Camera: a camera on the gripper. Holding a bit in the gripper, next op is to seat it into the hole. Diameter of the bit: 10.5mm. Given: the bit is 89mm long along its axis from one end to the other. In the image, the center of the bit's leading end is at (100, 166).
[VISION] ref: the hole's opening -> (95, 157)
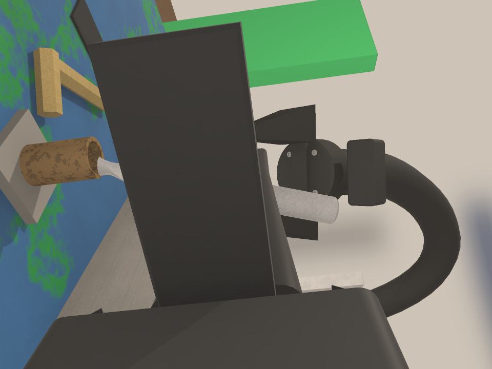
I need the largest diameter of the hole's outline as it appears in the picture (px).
33
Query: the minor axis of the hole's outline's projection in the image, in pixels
14
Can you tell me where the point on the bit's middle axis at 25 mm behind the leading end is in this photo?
(168, 179)
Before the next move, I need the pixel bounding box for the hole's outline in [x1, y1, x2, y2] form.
[87, 141, 102, 174]
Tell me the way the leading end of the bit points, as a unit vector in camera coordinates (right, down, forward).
[-0.98, -0.19, -0.09]
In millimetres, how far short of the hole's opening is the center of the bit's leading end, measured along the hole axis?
3.5 mm
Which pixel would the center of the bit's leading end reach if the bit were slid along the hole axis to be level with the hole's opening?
(90, 167)
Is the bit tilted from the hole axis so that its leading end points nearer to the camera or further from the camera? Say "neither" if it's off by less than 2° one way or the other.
nearer
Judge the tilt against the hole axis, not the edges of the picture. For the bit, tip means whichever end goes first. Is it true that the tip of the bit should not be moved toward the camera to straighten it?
Yes
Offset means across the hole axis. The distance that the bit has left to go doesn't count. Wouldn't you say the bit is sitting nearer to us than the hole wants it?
Yes
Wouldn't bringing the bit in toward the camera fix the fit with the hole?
No
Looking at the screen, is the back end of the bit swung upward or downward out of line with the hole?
downward
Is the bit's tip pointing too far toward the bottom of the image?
No
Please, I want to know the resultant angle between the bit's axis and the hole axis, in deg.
20
